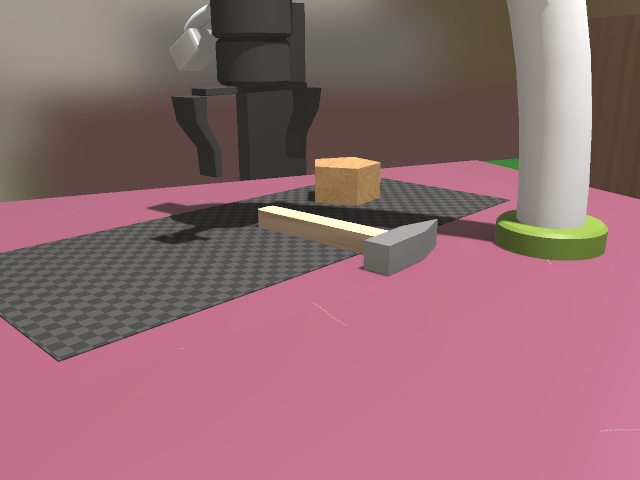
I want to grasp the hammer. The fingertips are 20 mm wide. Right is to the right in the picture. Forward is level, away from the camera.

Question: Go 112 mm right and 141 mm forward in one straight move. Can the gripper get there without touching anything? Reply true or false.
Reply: true
